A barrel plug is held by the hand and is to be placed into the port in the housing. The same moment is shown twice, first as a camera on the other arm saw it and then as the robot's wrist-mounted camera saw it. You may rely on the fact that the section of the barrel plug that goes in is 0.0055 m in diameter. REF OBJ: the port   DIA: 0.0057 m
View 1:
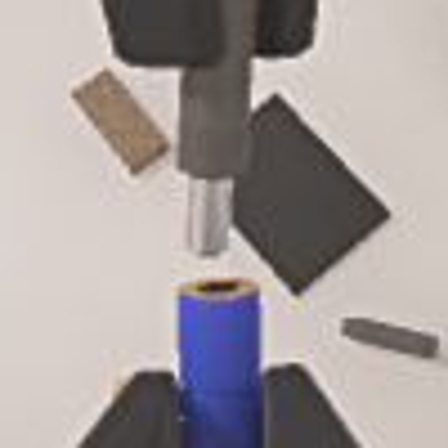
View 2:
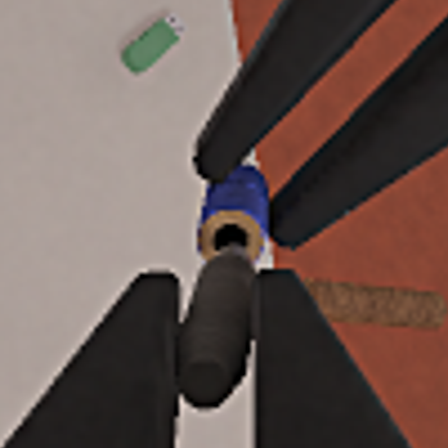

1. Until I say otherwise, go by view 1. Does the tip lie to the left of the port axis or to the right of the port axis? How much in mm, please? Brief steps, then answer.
Tip at (206, 253), port at (218, 287)
Gap along the axis ≈ 4.4 mm
Pushed straight in, it lands at (207, 287)
Its miss has a component of 10.8 px to the left
Scale that way ≈ 7.82 px/mm
Offset = 10.8 / 7.82 = 1.4 mm
So: 1.4 mm left
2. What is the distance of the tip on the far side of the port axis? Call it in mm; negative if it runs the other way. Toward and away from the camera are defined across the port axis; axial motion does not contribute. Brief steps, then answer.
View 1: tip at (206, 253), port at (218, 287)
View 2: tip at (233, 260), port at (230, 240)
Let g be the gap along the axis, d the offset away from view 1's camera, and s the offset to the right in view 1
s ≈ -1.4 mm
In view 1 it looks 4.4 mm out along the axis: 0.97 g + 0.26 d = 4.4
In view 2 it looks 2.8 mm out along the axis: 0.38 g + 0.77 d - 0.51 s = 2.8
Solving: g = 4.4 mm, d = 0.5 mm
So: +0.5
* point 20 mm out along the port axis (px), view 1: (214, 133)
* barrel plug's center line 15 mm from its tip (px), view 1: (212, 138)
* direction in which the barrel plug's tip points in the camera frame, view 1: [-0.07, 0.98, 0.17]
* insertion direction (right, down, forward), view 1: [0.02, 0.99, 0.12]
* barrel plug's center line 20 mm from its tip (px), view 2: (223, 306)
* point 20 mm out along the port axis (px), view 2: (223, 296)
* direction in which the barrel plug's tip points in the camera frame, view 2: [0.00, -0.11, 0.99]
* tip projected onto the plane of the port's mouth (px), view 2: (235, 248)
